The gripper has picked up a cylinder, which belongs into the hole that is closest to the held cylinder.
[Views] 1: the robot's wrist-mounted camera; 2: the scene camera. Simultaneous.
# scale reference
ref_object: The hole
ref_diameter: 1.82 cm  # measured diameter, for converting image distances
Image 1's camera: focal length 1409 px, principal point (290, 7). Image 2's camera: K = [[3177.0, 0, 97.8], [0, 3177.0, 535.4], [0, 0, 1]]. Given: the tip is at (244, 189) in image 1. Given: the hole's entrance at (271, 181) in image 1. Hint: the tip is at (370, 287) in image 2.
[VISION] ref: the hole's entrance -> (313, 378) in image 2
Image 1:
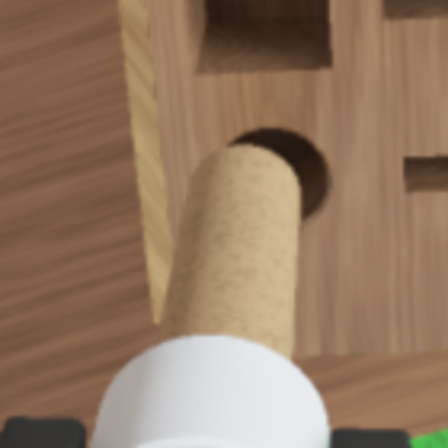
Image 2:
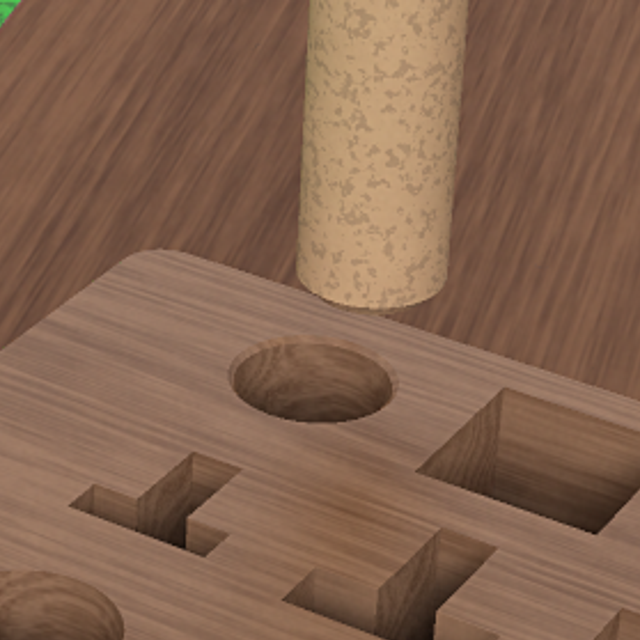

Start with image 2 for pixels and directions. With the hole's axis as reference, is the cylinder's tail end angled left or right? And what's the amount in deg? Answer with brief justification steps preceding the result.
Tip at (370, 287)
30 mm back along its center line: (386, 40)
If it were straight, that would be at (390, 41)
The difference has a component of 4.5 px left
At about 9.39 px/mm, that's 4.5 / 9.39 = 0.5 mm
Its tail end leans asin(0.5 / 30) = 1° that way, so its tip points right
Answer: left, 1°

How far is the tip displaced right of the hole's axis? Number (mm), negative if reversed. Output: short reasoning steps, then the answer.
Tip at (370, 287), hole at (313, 378)
Gap along the axis ≈ 11.9 mm
Pushed straight in, it lands at (363, 378)
Its miss has a component of 49.6 px right
Scale that way ≈ 8.79 px/mm
Offset = 49.6 / 8.79 = 5.6 mm
Answer: 5.6
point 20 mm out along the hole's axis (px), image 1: (265, 242)
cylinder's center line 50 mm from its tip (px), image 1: (218, 390)
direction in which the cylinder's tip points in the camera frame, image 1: [0.03, -0.35, 0.94]
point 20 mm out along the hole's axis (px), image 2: (324, 223)
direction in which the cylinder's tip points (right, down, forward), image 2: [-0.01, 0.84, 0.55]
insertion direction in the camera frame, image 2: [-0.02, 0.83, 0.56]
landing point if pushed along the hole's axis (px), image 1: (248, 155)

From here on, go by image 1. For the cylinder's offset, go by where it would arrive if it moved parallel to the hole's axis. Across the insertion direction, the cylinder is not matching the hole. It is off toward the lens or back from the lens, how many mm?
Toward the lens, 4.0 mm.
